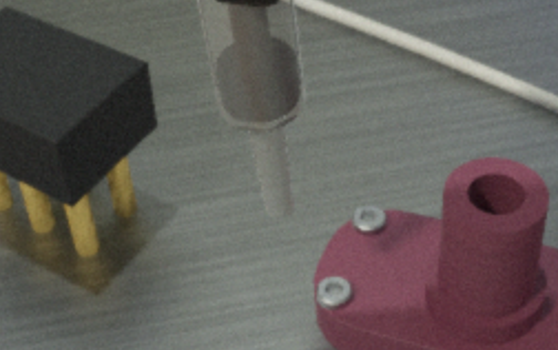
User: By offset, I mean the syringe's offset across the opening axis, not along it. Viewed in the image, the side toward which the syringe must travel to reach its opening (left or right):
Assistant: Right
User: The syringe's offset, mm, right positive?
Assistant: -33.7 mm
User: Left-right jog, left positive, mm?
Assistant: -33.7 mm
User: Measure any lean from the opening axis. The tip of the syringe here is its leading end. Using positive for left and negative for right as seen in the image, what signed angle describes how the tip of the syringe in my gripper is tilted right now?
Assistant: -3°
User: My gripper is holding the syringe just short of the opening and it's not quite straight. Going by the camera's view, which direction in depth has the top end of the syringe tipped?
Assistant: Toward the camera
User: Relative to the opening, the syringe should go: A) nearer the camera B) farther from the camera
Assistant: B
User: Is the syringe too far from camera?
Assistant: No
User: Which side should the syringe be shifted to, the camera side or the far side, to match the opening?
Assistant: The far side, 5.6 mm.
